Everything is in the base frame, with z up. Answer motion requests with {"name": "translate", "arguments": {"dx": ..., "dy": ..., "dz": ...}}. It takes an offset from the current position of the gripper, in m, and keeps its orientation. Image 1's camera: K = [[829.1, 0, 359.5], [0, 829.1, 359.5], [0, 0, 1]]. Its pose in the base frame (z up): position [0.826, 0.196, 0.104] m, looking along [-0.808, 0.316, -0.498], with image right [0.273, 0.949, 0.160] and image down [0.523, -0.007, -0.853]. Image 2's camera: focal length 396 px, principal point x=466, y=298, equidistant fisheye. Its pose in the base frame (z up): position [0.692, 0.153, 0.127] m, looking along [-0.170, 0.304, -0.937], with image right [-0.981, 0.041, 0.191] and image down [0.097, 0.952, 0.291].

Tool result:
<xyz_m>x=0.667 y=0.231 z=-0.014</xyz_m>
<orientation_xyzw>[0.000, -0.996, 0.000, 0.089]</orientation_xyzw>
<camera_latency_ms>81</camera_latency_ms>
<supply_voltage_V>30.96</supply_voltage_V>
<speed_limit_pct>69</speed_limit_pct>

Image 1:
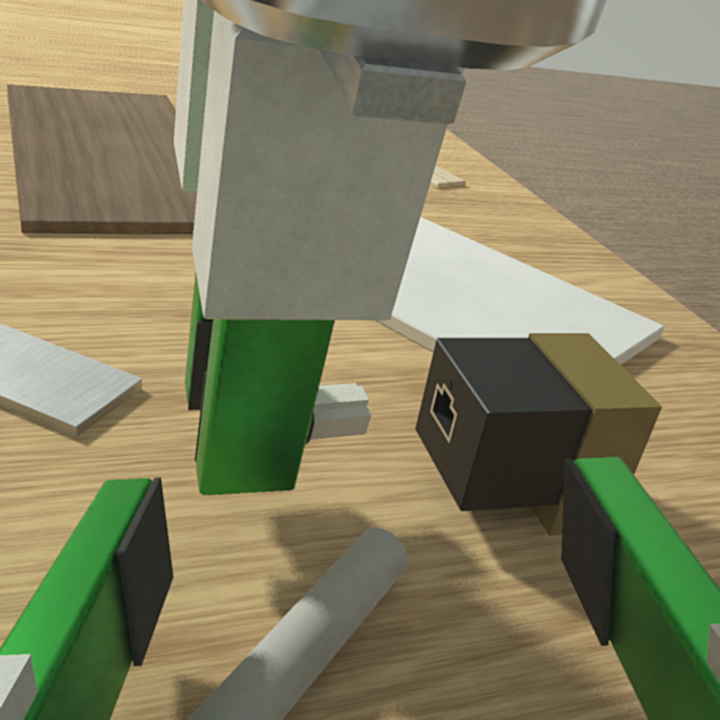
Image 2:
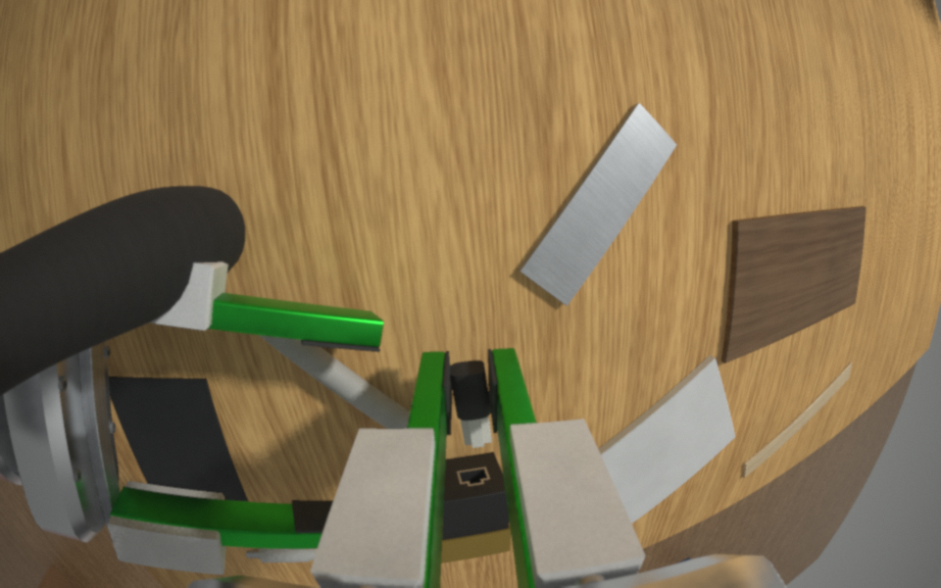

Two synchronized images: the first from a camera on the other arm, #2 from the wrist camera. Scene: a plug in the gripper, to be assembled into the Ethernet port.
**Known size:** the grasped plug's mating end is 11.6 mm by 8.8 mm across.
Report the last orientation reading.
[0.000, -0.996, 0.000, 0.089]
